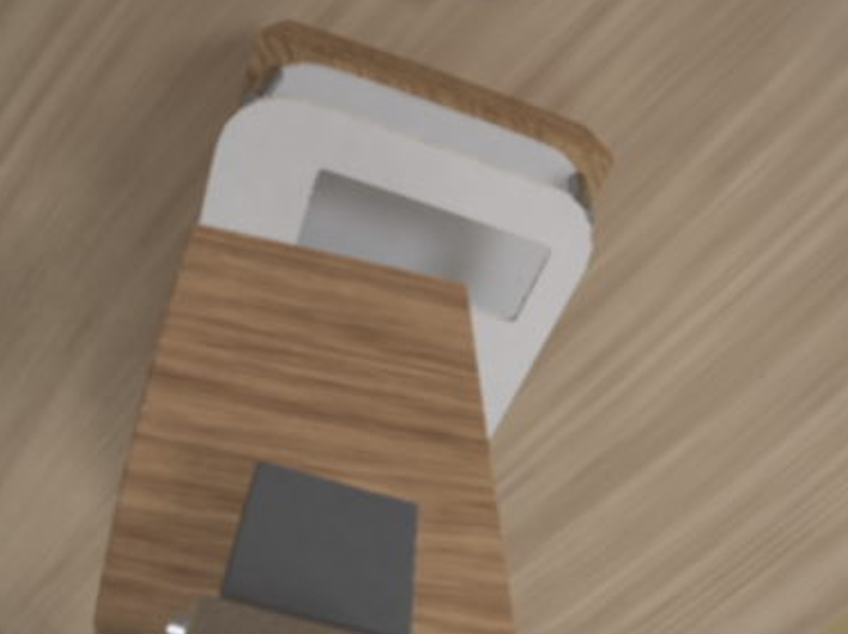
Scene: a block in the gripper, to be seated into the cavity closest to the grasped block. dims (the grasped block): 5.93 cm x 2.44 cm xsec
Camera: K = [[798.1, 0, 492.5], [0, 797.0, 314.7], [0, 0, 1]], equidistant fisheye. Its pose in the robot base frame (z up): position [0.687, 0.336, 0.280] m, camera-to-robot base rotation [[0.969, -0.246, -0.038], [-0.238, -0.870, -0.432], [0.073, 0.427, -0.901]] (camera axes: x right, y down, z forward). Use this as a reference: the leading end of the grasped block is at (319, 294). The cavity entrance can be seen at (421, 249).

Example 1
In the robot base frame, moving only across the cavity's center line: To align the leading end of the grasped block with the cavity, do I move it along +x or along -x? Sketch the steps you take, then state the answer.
Move right ≈ 20.4 mm, along [0.87, -0.49, 0.02]
Move farther from the camera ≈ 2.0 mm, along [-0.47, -0.86, -0.20]
x: 20.4 × 0.87 + 2.0 × -0.47 = 16.8 mm
Answer: +x

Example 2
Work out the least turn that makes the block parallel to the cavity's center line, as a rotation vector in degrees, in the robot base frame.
[-7, -5, -2]

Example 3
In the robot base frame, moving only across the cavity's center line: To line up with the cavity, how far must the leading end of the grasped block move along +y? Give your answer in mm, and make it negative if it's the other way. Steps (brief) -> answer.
Move right ≈ 20.4 mm, along [0.87, -0.49, 0.02]
Move farther from the camera ≈ 2.0 mm, along [-0.47, -0.86, -0.20]
y: 20.4 × -0.49 + 2.0 × -0.86 = -11.7 mm
Answer: -11.7

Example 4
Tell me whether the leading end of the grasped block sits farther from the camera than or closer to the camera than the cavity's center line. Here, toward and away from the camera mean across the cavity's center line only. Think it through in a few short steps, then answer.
Leading end at (319, 294), cavity at (421, 249)
Gap along the axis ≈ 30.3 mm
Pushed straight in, it lands at (341, 224)
Its miss has a component of 7.0 px closer to the camera
Scale that way ≈ 3.47 px/mm
Offset = 7.0 / 3.47 = 2.0 mm
Answer: closer

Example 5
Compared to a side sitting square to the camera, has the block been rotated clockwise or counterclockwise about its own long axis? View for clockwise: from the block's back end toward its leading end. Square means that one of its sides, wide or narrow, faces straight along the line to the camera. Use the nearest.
clockwise

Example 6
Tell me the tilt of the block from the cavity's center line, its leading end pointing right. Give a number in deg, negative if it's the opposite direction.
-8

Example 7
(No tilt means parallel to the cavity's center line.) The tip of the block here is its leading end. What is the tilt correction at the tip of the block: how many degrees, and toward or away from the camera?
4° away from the camera

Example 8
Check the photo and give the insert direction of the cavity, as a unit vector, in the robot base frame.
[0.12, 0.16, -0.98]

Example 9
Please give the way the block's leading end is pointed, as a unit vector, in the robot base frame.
[0.03, 0.28, -0.96]

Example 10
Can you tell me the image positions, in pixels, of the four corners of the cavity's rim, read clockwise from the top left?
(318, 166), (554, 247), (513, 324), (292, 252)

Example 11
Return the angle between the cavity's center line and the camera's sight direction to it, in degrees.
32 deg

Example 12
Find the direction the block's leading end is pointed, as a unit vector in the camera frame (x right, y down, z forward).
[-0.11, -0.66, 0.74]
